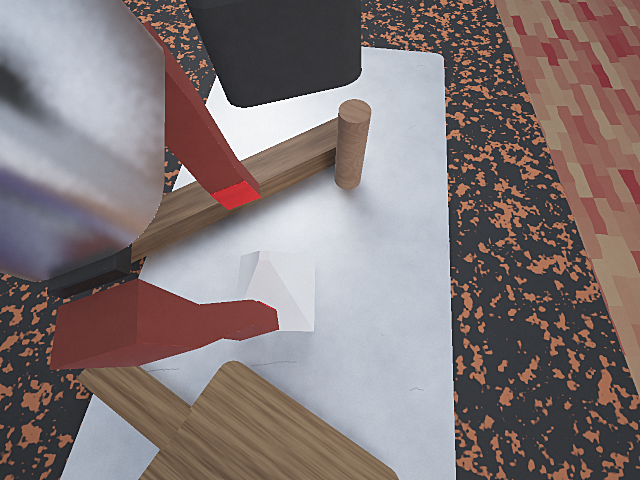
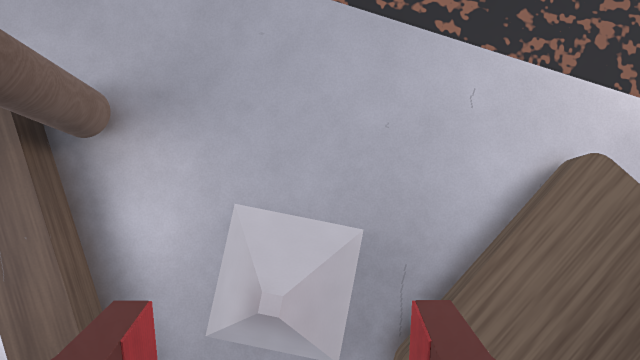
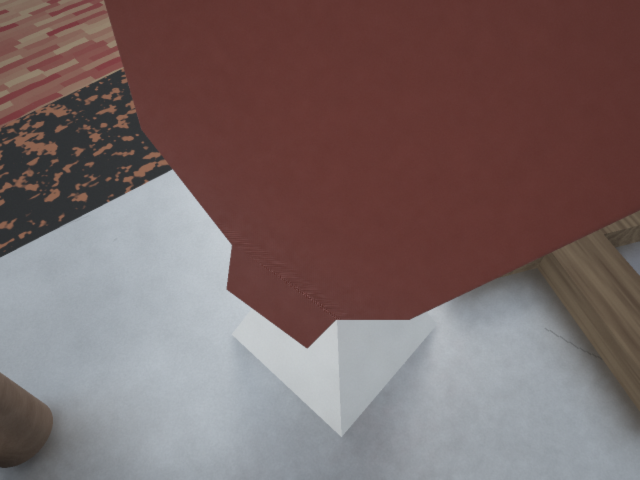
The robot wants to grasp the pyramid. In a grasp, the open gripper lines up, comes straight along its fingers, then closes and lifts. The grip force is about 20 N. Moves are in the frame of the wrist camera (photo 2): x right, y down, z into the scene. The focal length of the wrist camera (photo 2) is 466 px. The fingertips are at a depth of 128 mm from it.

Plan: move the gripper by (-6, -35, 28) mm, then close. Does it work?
No.

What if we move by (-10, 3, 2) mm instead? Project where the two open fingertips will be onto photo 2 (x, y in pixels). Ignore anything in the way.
(122, 346) and (371, 345)

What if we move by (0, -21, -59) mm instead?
(15, 328) and (487, 327)

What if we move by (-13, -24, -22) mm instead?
(63, 266) and (370, 266)

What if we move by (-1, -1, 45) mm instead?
(194, 293) and (382, 293)

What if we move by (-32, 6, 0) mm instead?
(40, 358) and (294, 358)

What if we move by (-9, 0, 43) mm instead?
(171, 298) and (362, 298)
